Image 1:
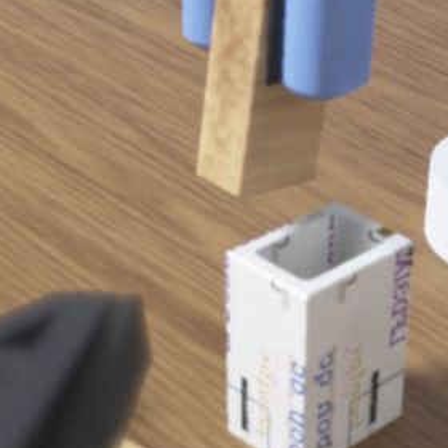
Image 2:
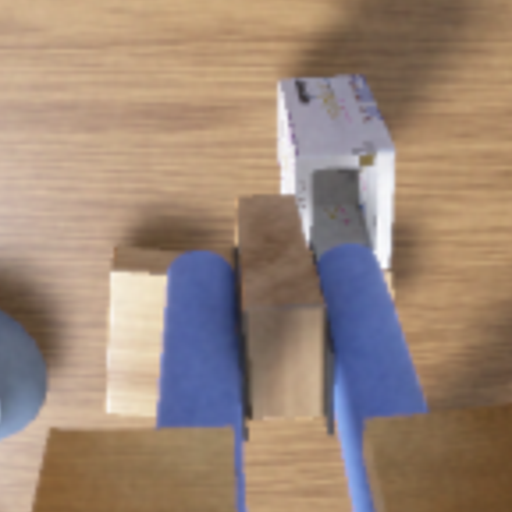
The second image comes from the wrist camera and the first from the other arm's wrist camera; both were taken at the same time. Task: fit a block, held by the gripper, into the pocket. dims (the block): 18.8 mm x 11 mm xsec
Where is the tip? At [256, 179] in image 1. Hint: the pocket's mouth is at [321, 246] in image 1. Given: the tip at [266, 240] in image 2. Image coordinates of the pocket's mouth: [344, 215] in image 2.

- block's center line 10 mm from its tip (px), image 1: [263, 124]
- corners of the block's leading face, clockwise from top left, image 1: [199, 176], [272, 161], [311, 181], [239, 198]
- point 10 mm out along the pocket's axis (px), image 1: [323, 195]
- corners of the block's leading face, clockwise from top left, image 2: [238, 197], [292, 195], [293, 281], [241, 284]
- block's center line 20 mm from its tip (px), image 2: [273, 285]
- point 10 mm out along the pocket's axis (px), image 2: [351, 242]
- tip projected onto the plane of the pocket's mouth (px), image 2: [264, 222]
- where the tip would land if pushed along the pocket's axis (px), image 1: [256, 213]
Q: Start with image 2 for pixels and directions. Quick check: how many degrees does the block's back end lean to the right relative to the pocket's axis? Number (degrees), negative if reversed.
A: 2
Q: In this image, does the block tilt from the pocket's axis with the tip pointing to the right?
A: no
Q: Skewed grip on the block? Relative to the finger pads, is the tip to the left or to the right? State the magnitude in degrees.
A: 0°
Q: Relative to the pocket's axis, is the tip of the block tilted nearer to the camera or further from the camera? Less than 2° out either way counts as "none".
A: further
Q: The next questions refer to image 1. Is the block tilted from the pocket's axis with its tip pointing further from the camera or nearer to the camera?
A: nearer
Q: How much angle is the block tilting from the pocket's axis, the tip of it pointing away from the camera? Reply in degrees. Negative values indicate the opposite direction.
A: -7
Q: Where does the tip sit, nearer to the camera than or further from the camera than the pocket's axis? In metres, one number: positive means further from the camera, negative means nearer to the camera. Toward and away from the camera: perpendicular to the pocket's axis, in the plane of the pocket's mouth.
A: 0.0104
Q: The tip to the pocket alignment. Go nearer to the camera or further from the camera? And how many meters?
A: 0.0104 m nearer
